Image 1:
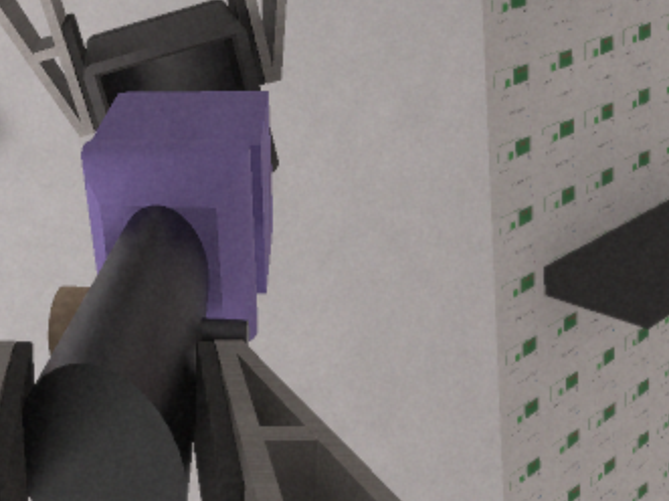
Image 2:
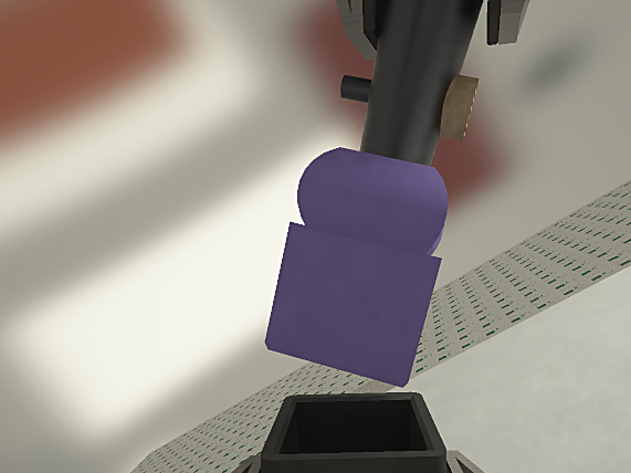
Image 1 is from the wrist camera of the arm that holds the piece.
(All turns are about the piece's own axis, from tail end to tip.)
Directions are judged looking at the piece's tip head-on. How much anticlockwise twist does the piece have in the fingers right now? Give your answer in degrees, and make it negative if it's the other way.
-6
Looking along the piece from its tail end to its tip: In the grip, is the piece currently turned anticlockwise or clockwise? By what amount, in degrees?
anticlockwise, 6°
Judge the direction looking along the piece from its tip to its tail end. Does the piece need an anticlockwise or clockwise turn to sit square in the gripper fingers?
anticlockwise
